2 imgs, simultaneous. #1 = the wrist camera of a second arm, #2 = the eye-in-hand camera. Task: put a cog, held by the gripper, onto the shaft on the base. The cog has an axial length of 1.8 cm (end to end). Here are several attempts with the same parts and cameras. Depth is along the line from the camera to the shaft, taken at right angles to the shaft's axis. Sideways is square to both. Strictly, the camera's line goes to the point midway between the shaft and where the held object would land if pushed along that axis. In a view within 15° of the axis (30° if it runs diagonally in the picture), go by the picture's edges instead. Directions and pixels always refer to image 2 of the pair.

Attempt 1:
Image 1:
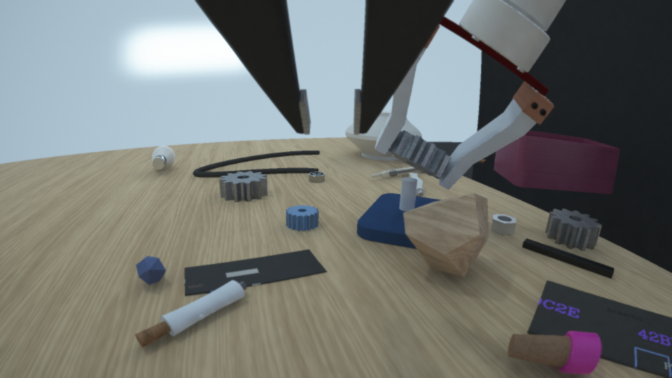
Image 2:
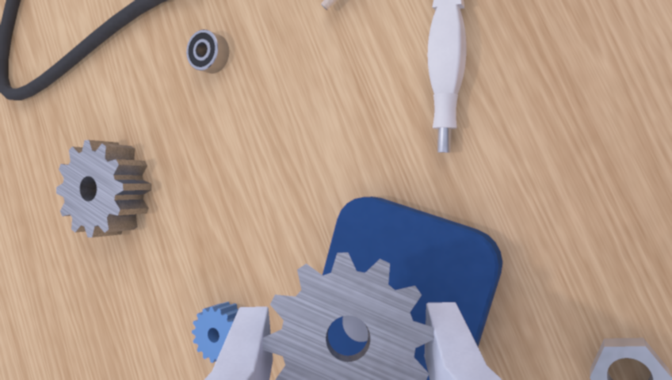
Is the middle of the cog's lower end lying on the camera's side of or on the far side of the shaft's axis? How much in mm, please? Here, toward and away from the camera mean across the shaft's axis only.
Camera's side, 1.0 mm

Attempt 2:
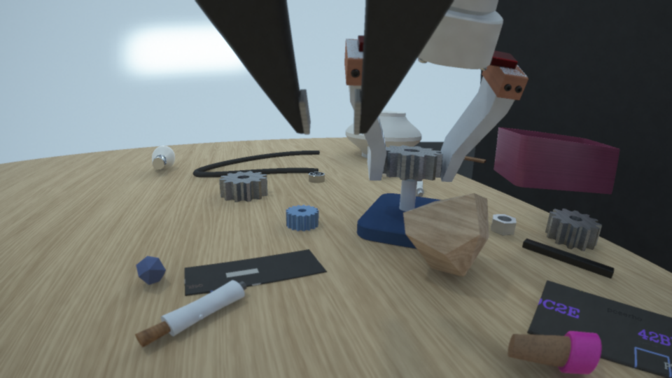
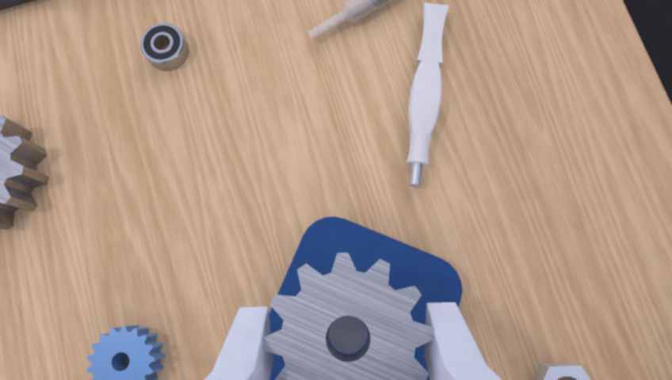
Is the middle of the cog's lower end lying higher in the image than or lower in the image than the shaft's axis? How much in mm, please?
0.0 mm

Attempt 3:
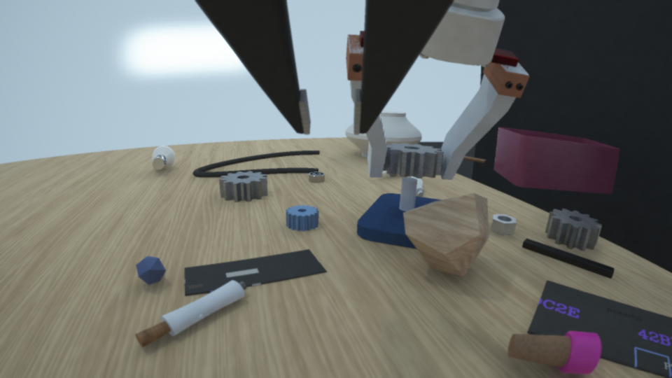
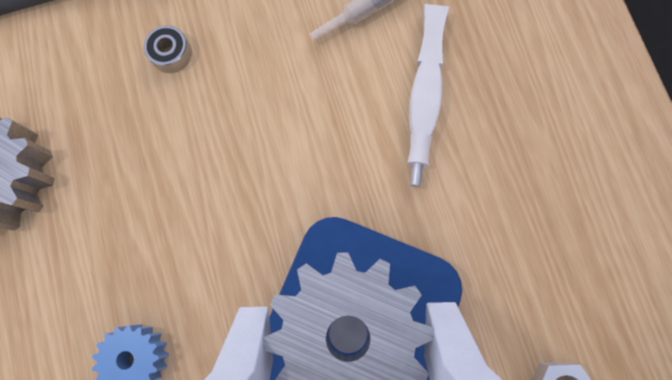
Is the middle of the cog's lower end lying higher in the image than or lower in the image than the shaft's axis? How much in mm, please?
Lower, 0.1 mm
